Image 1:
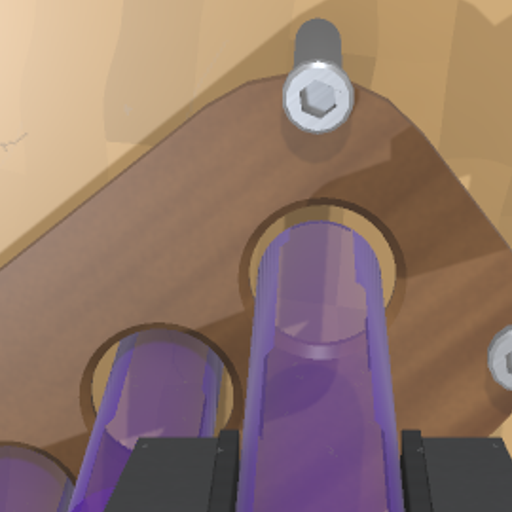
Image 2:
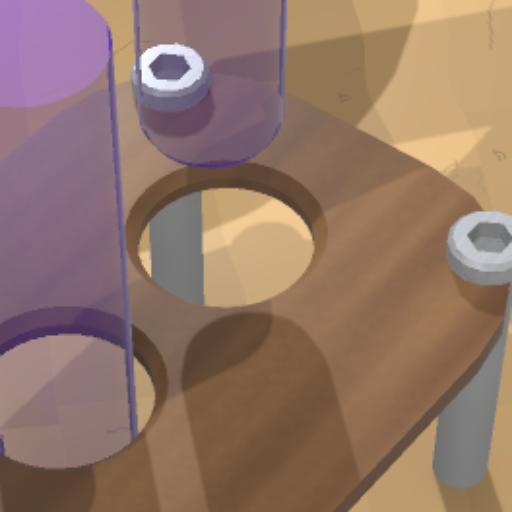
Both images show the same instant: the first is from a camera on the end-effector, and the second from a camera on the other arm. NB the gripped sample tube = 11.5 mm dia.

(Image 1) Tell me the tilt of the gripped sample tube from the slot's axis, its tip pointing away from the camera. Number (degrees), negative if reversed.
-2
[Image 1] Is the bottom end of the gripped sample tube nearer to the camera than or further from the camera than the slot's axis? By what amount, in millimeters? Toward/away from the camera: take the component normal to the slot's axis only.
3.3 mm nearer
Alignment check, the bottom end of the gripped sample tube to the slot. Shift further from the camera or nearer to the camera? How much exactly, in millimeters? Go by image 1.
3.3 mm further
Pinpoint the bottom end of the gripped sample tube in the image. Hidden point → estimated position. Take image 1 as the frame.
(319, 276)
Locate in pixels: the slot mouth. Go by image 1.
(322, 280)
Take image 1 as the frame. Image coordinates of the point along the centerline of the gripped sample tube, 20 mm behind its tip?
(319, 355)
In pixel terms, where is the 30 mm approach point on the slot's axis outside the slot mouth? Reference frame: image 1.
(323, 389)
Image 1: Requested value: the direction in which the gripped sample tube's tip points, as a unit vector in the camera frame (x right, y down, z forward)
[0.00, -0.43, 0.90]
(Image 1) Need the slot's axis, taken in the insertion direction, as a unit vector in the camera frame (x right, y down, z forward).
[0.00, -0.40, 0.92]
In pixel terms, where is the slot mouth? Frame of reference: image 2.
(225, 232)
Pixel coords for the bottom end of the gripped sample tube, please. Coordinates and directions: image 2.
(211, 121)
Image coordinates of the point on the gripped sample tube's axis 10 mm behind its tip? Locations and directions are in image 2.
(210, 24)
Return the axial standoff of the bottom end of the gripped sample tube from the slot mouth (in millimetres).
9.3
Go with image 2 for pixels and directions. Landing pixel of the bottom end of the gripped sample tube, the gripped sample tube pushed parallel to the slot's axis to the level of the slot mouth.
(212, 205)
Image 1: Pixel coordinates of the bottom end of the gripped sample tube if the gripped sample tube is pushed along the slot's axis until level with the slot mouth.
(319, 248)
